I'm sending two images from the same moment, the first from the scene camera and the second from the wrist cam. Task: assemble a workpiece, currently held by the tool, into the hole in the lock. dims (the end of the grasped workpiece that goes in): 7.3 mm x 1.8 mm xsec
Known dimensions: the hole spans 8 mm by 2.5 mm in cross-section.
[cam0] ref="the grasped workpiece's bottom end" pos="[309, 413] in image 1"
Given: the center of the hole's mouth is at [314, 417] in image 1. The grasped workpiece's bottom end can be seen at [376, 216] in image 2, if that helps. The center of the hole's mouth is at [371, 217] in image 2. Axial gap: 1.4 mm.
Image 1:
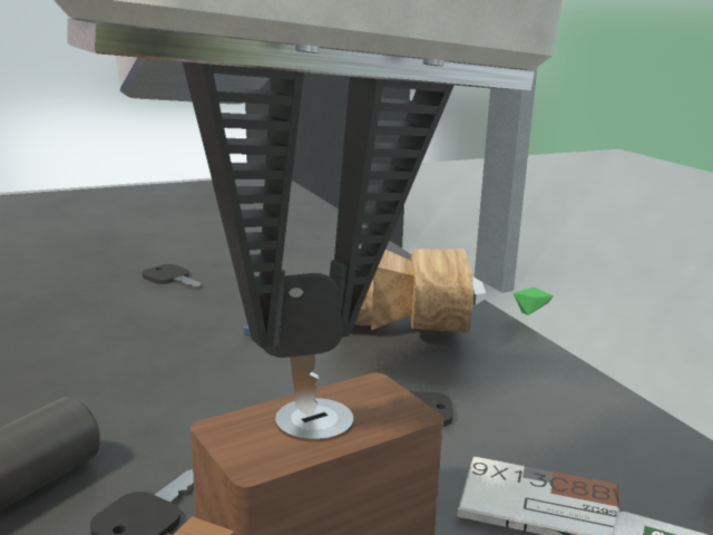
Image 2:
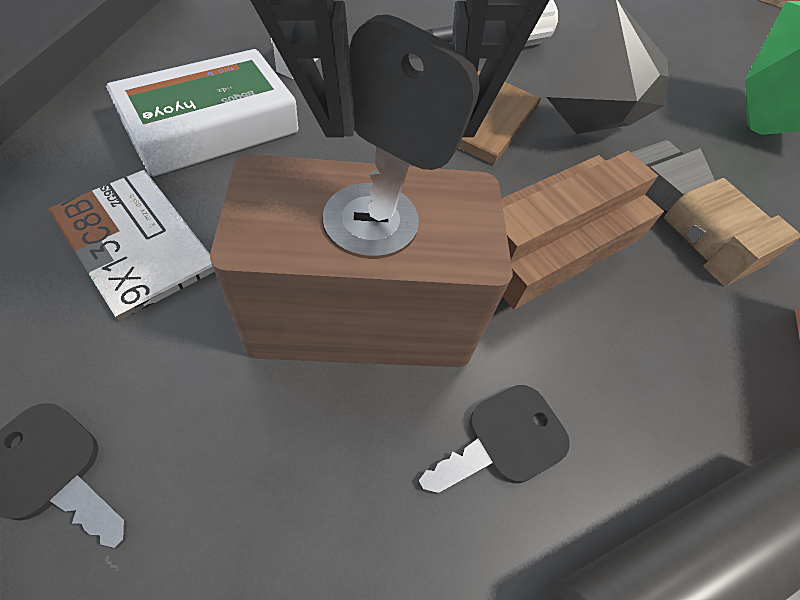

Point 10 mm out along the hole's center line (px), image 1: [314, 386]
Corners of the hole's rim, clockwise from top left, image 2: [353, 212], [388, 214], [388, 222], [353, 220]
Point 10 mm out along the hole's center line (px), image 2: [373, 185]
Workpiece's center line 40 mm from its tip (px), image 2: [419, 49]
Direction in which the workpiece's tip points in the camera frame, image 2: [-0.21, 0.52, 0.83]
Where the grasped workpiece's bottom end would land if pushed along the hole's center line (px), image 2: [376, 220]
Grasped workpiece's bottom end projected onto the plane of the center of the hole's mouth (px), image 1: [309, 417]
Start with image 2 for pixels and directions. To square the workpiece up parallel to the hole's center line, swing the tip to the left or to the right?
Right
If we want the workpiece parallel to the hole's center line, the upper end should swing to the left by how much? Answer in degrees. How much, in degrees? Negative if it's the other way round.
+7
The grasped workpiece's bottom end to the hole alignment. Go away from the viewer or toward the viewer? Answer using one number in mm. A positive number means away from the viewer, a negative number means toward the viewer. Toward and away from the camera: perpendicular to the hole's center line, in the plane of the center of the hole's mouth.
+0.7
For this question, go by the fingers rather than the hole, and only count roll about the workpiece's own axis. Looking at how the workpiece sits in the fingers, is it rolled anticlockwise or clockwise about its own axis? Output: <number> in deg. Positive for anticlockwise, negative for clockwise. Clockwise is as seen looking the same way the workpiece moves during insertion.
-27
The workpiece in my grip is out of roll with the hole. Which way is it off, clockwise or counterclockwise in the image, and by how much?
Clockwise, by 27°.
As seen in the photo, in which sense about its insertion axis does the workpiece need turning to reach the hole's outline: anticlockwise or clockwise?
anticlockwise
